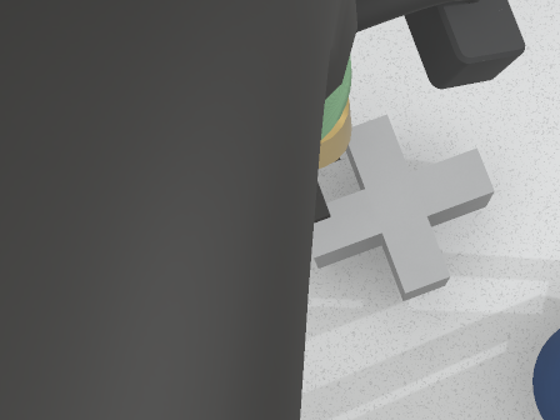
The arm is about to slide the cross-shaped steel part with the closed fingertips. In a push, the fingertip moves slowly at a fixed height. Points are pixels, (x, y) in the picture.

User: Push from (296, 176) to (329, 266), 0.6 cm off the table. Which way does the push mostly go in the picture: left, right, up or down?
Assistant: down

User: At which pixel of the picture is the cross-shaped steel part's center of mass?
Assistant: (395, 210)

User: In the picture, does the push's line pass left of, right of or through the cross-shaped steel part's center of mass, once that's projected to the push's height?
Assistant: Left of it

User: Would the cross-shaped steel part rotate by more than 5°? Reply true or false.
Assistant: true
